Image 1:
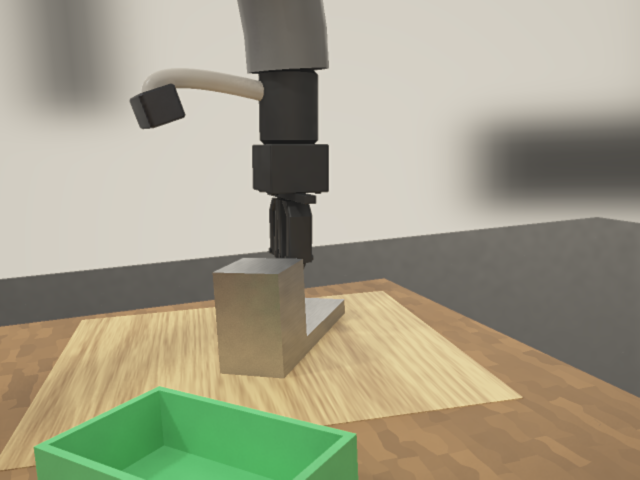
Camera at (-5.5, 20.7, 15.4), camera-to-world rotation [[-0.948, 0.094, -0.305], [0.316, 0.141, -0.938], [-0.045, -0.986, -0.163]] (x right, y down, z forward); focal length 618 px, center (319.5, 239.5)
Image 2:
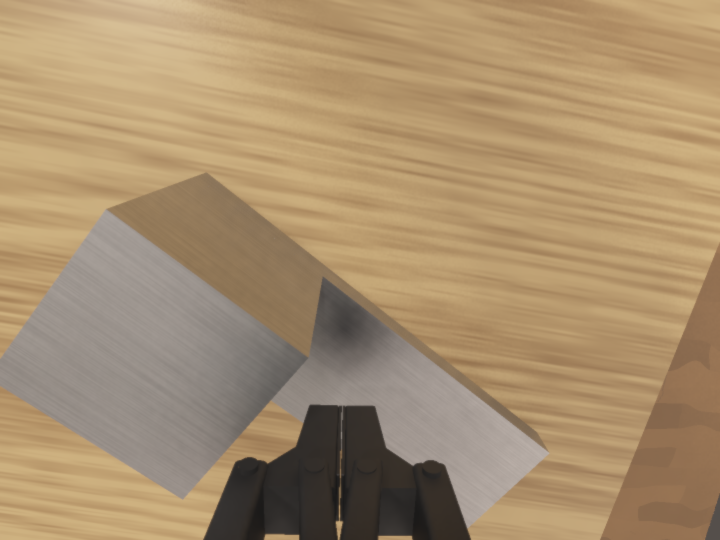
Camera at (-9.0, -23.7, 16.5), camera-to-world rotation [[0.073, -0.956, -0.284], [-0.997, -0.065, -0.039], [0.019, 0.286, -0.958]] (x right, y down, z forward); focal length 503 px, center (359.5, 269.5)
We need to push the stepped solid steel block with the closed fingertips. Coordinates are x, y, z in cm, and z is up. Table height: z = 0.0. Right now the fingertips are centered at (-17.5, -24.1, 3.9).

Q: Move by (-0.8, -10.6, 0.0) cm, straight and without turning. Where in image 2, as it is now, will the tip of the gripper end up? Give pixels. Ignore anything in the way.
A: (690, 468)

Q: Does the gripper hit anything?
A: No

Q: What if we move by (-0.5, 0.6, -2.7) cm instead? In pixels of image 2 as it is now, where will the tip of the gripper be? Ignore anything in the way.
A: (324, 392)

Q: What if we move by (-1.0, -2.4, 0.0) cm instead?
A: (419, 460)

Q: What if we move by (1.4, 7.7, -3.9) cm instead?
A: (125, 313)

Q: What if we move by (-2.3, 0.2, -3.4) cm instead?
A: (333, 427)

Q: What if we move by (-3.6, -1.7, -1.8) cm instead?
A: (386, 489)
